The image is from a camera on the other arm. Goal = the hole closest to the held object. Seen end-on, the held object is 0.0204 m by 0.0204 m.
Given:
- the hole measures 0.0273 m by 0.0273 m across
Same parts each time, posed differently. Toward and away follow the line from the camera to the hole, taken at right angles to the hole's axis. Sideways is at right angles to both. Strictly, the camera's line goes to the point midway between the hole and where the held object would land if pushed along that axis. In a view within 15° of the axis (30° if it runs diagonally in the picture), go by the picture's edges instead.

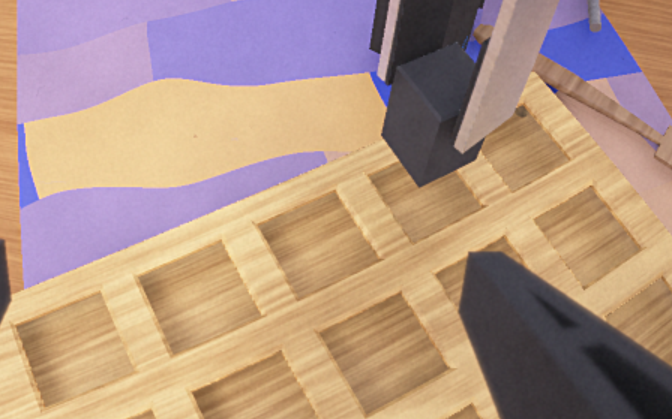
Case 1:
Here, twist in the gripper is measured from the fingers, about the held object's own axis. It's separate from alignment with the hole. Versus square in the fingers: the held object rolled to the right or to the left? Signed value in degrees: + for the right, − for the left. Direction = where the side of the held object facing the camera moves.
-10.2

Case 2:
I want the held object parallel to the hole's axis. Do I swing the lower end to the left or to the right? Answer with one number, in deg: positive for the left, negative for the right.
0.0
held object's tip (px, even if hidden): (428, 149)

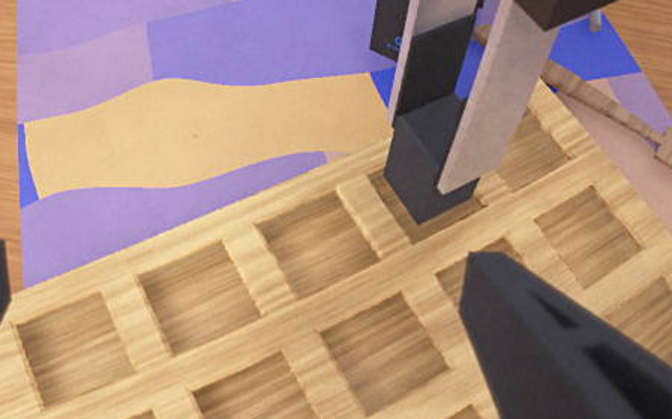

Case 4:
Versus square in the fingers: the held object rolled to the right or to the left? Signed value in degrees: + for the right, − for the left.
0.0

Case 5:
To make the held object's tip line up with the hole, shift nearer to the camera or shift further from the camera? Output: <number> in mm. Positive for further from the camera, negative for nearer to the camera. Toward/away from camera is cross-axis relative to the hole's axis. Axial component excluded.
0.0

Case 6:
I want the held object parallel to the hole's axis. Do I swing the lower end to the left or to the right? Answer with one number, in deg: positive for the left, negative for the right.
0.0
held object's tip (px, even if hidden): (426, 188)

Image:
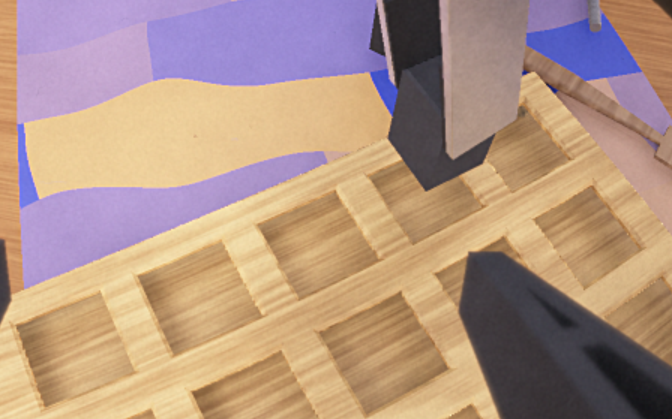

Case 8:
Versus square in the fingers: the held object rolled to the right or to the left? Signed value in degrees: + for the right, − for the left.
+0.1

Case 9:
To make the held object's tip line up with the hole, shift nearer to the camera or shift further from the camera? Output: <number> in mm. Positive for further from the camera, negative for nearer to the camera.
+1.7

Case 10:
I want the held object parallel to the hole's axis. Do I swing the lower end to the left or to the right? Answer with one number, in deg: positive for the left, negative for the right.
+0.1
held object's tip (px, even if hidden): (434, 152)
